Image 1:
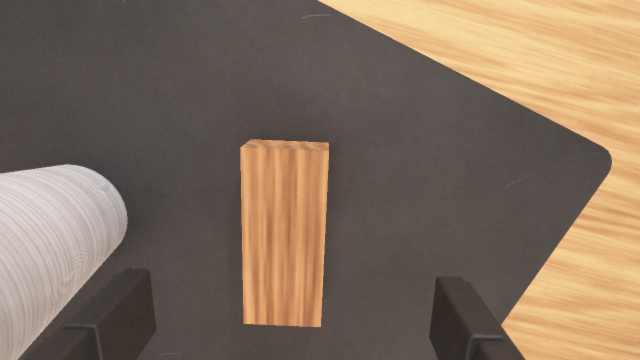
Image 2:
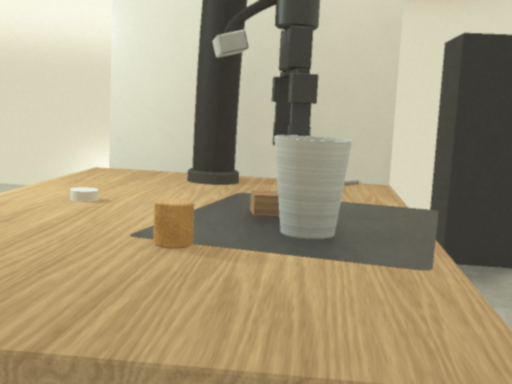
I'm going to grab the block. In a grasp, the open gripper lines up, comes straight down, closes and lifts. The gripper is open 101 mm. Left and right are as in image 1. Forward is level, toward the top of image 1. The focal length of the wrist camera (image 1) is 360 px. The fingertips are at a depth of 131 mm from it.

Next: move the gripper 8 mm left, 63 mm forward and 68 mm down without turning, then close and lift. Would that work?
No.

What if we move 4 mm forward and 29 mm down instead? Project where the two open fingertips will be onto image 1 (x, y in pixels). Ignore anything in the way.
(183, 254) and (413, 260)

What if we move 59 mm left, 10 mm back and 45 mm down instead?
(79, 264) and (283, 269)

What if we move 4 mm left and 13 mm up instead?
(122, 324) and (429, 332)

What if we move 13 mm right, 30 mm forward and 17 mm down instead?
(196, 208) and (458, 214)

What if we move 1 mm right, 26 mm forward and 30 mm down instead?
(181, 205) and (419, 210)

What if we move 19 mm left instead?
(101, 299) and (378, 306)

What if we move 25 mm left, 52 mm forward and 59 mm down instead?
(144, 134) and (352, 139)

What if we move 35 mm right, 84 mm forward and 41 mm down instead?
(260, 63) and (507, 68)
